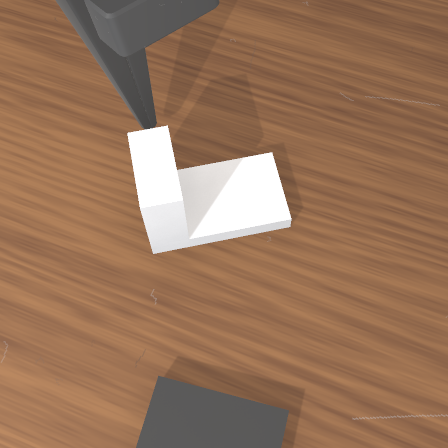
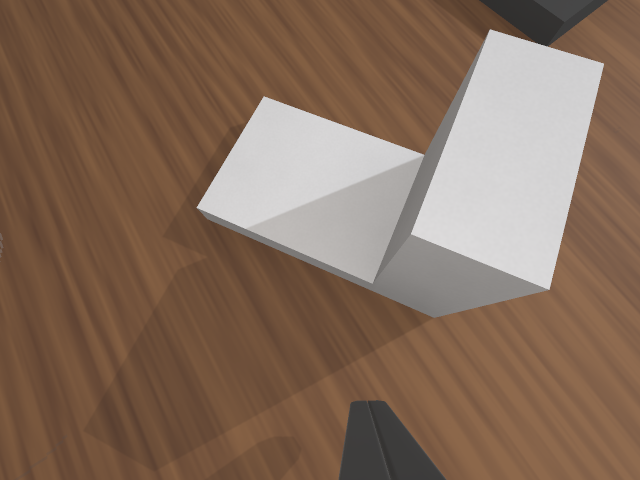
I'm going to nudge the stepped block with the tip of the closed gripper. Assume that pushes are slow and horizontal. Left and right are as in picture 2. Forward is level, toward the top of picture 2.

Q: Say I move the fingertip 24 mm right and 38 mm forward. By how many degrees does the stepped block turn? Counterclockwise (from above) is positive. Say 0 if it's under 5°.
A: 16

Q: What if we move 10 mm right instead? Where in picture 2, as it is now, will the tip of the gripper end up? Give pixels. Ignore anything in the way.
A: [408, 409]

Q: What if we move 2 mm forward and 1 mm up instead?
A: [368, 402]

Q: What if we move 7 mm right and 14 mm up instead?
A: [407, 422]
